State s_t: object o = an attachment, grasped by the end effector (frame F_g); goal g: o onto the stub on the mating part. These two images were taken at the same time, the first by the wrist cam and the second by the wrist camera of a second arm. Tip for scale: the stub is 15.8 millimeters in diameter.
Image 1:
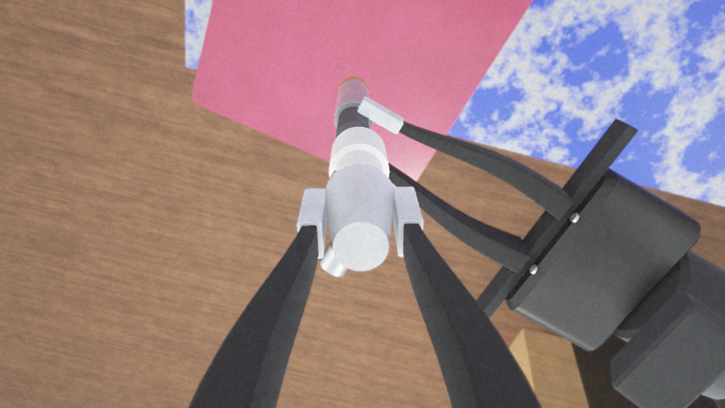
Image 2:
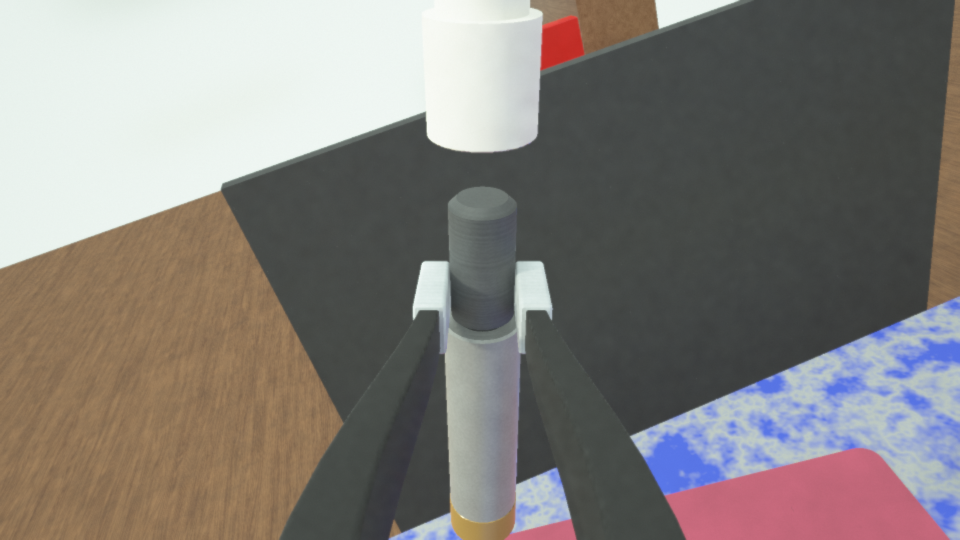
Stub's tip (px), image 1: (352, 138)
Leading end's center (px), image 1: (358, 152)
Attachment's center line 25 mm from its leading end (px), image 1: (359, 173)
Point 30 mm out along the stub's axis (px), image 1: (352, 160)
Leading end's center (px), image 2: (482, 133)
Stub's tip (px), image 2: (482, 197)
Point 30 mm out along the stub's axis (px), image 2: (482, 61)
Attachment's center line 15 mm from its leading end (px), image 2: (482, 60)
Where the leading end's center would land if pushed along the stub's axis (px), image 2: (482, 202)
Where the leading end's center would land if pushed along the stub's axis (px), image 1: (358, 141)

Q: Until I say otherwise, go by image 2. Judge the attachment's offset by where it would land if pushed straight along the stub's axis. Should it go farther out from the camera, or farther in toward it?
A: Farther out from the camera, 3 mm.

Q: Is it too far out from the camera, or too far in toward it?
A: Too far in toward the camera, 3 mm.

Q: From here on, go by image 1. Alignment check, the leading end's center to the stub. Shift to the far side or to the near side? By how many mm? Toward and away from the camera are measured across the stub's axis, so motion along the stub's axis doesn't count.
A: Near side, 1 mm

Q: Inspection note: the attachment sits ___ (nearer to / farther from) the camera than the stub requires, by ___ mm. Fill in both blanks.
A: Farther from, 1 mm
